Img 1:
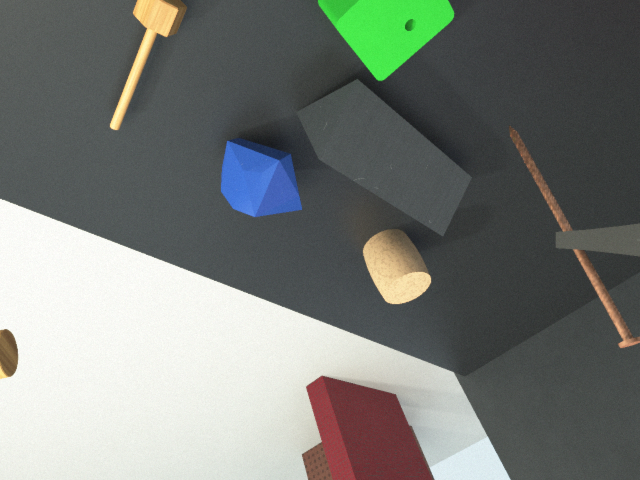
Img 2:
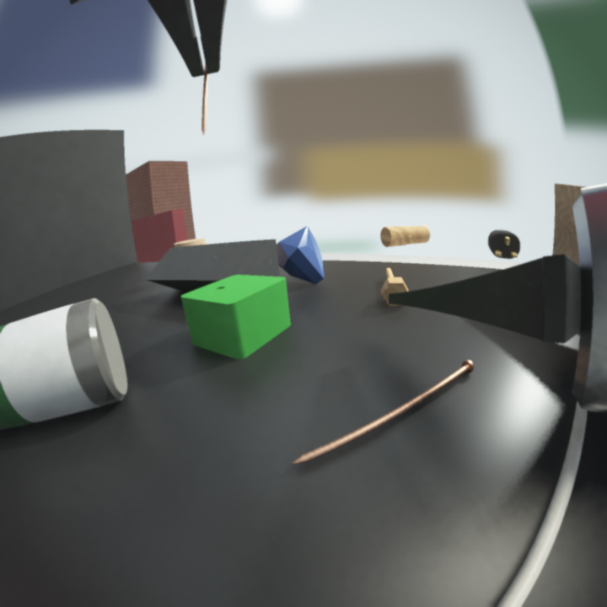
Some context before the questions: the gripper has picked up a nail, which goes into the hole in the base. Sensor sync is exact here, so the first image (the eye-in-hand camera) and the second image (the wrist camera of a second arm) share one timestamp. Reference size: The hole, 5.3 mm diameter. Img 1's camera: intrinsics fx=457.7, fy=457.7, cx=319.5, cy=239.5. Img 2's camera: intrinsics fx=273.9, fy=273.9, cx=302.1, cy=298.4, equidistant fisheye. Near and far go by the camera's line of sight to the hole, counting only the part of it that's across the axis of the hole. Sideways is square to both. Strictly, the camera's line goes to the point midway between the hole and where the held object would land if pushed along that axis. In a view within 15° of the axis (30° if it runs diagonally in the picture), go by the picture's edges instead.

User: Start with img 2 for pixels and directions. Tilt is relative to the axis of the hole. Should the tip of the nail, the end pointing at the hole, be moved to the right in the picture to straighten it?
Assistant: Yes
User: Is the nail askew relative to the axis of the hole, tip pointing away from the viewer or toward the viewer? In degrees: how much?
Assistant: toward, 13°
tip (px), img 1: [509, 125]
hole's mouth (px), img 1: [410, 25]
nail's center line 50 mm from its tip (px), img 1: [581, 255]
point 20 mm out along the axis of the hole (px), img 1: [430, 44]
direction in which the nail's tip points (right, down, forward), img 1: [-0.22, -0.85, 0.47]
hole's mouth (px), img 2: [220, 287]
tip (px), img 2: [203, 135]
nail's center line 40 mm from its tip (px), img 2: [205, 79]
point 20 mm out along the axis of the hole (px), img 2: [214, 250]
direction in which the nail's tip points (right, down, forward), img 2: [0.10, 0.99, 0.09]
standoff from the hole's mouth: 81.0 mm
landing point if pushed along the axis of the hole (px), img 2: [221, 287]
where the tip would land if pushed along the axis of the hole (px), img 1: [409, 25]
